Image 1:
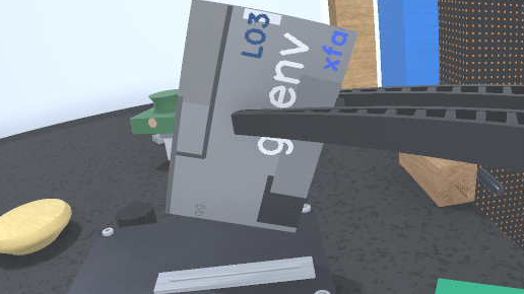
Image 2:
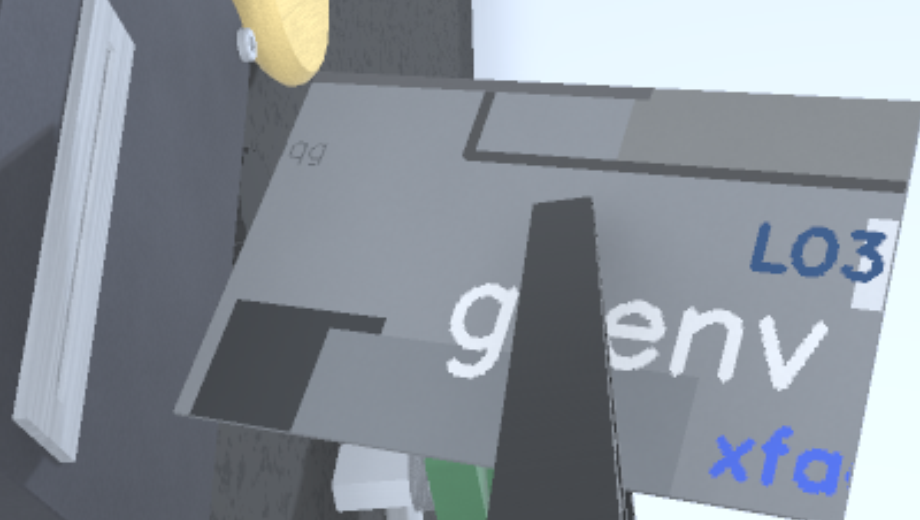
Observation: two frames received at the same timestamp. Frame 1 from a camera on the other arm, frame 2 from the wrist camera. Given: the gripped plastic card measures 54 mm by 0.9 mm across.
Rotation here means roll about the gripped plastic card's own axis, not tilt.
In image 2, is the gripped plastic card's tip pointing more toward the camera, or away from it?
Away
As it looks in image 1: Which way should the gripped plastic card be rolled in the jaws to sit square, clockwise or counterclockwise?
Clockwise
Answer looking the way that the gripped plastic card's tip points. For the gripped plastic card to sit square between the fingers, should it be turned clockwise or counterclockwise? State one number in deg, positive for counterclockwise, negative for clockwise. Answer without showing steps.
-26
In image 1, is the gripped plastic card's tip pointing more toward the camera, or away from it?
Away
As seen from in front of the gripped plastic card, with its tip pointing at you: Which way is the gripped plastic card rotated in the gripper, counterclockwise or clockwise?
Clockwise
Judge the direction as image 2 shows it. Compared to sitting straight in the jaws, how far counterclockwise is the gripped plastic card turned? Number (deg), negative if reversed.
26
